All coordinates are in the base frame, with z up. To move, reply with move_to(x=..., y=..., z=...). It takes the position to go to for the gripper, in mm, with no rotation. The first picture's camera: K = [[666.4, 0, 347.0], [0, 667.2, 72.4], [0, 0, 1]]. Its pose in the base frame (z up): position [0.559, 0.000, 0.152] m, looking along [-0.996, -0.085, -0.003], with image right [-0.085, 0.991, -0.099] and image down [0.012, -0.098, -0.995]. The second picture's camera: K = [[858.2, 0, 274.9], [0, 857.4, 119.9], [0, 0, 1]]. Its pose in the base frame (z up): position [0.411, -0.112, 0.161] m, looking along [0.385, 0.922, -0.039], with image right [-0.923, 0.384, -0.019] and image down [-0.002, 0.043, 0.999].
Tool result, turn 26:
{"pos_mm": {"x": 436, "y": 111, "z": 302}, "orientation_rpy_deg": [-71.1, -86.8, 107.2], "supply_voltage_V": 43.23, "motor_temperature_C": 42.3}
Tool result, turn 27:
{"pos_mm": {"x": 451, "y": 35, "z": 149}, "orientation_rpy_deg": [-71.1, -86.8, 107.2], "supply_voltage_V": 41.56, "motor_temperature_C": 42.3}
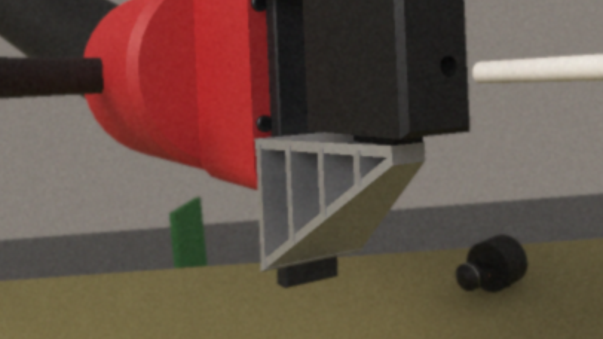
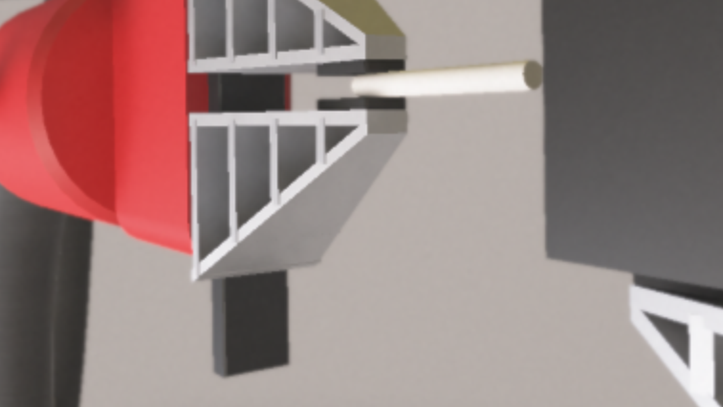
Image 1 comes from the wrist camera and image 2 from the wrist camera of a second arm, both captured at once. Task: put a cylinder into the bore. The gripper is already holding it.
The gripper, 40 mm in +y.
move_to(x=451, y=75, z=149)
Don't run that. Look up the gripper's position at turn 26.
{"x": 436, "y": 111, "z": 302}
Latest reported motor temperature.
42.3 C
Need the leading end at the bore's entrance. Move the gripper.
move_to(x=442, y=29, z=151)
